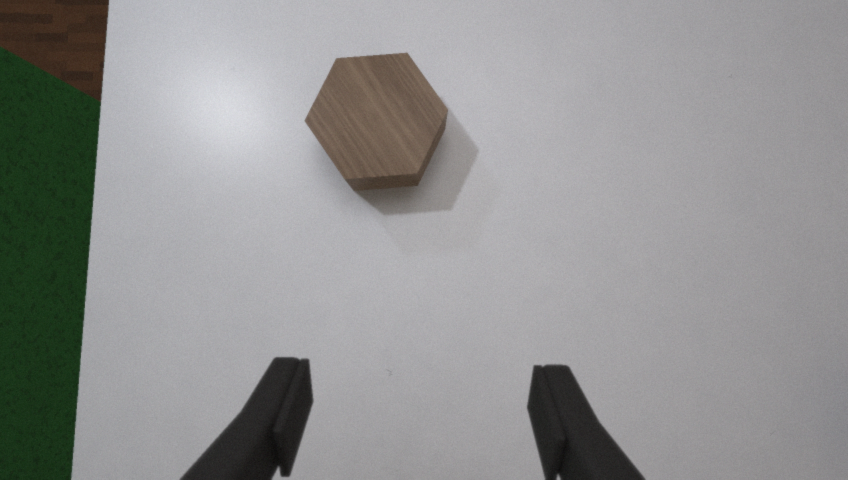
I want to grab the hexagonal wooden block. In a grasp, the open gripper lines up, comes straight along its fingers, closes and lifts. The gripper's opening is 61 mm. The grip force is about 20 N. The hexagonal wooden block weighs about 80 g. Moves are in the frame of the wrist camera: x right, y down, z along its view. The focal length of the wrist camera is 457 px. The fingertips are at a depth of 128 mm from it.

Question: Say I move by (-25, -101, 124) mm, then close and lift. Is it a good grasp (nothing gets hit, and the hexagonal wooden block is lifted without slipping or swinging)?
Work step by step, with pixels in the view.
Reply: Open fingertips: (321, 128) and (432, 131)
Their height above the table: 31 mm
Way in: a finger hits the hexagonal wooden block at (319, 142).
Answer: No

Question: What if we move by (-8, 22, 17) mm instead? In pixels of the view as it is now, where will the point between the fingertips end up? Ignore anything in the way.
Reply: (395, 434)

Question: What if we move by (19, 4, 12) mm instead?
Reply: (481, 384)

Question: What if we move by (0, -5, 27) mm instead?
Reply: (421, 343)
